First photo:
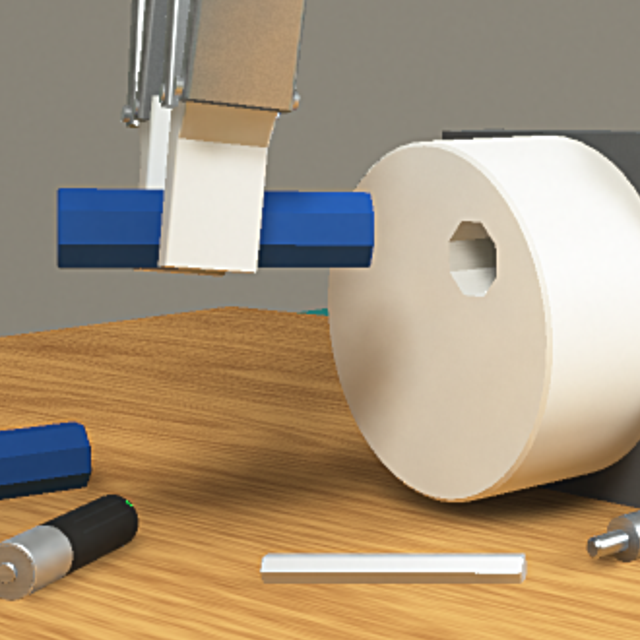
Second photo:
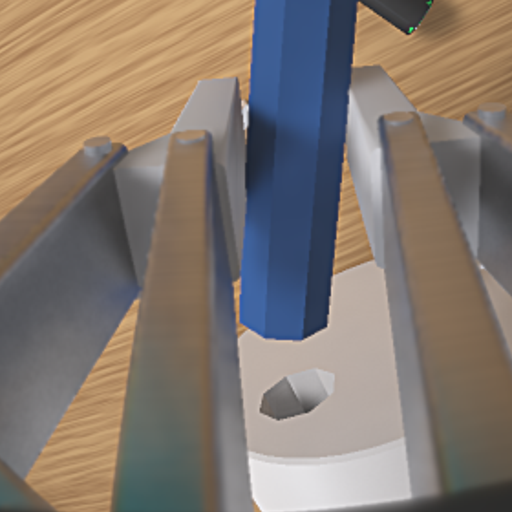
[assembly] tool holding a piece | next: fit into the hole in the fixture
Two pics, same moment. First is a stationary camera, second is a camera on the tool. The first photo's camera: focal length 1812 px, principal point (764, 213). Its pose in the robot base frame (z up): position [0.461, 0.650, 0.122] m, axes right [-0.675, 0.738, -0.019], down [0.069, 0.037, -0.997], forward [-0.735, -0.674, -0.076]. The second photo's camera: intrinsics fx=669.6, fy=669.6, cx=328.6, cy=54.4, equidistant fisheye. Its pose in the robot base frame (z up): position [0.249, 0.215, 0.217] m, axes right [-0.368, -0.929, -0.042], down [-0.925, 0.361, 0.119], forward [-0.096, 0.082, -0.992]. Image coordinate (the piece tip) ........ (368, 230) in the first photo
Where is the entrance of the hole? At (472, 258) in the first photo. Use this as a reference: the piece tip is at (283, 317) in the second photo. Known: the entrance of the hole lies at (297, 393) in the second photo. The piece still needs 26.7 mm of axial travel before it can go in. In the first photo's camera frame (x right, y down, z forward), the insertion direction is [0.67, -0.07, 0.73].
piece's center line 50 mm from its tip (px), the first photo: (165, 229)
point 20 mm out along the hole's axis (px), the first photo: (411, 265)
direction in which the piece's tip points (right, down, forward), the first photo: [0.93, 0.01, 0.36]
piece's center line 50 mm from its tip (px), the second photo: (298, 103)
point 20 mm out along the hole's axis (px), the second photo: (265, 331)
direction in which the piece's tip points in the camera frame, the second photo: [-0.08, 0.98, 0.18]
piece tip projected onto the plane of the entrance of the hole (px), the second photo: (327, 405)
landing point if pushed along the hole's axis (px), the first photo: (451, 223)

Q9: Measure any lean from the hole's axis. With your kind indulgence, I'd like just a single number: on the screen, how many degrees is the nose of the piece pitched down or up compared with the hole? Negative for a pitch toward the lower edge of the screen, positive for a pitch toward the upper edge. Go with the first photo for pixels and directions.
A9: -6.0°

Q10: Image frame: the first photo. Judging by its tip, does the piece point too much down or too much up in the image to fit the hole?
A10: down

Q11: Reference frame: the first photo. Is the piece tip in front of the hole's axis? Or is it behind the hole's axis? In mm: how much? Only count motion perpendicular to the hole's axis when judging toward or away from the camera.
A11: behind, 7.6 mm

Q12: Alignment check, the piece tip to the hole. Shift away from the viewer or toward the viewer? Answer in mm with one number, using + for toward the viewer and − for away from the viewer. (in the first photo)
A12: 7.6

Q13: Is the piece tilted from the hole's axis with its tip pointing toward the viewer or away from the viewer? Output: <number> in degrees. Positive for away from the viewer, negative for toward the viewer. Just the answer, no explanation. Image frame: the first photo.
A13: -26.0

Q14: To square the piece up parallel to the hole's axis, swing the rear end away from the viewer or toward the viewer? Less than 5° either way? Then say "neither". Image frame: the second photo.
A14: away

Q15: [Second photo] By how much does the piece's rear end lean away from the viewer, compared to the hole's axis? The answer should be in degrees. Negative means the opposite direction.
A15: -12.4

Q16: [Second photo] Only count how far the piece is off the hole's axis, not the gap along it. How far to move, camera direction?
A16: 11.5 mm away from the camera.

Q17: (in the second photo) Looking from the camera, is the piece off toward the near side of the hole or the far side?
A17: Near side
